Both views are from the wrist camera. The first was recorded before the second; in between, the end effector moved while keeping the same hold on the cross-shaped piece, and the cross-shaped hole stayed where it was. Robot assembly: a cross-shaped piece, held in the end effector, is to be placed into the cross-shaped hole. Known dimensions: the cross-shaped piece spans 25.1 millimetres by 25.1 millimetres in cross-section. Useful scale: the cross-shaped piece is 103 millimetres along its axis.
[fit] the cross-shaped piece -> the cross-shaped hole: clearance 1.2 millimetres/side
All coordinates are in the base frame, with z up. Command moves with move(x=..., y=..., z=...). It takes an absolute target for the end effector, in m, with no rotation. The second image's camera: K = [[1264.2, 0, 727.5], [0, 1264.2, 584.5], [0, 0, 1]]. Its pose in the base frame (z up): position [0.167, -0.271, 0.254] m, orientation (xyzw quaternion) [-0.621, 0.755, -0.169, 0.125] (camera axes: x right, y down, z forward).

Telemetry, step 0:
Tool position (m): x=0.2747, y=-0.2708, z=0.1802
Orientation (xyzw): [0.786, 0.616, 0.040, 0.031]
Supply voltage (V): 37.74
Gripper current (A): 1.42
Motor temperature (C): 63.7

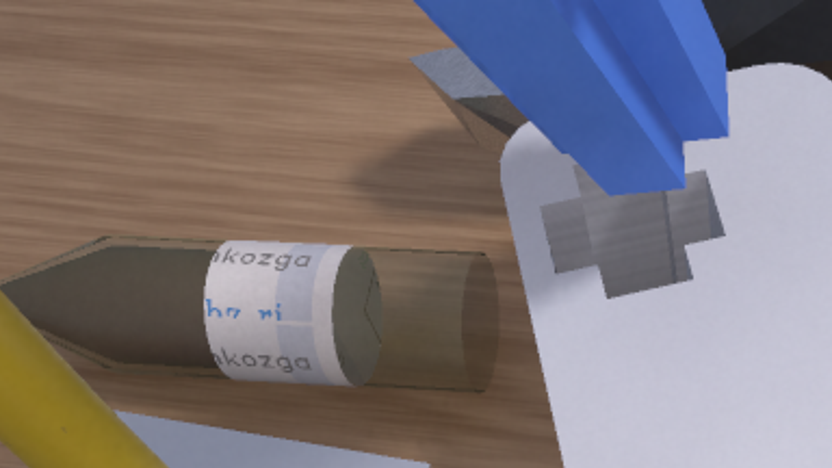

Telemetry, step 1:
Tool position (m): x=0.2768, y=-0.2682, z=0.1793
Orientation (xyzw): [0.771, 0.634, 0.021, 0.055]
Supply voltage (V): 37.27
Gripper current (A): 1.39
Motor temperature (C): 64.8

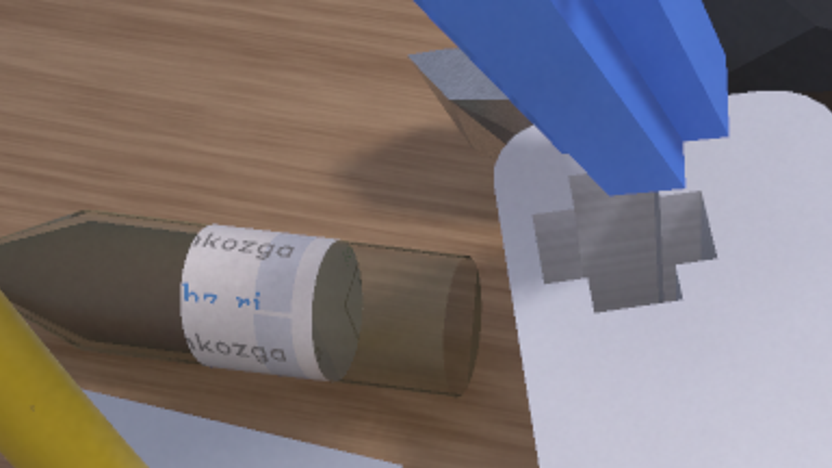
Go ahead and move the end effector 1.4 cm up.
move(x=0.2768, y=-0.2682, z=0.1933)
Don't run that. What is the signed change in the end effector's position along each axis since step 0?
x=0.0021, y=0.0026, z=-0.0009
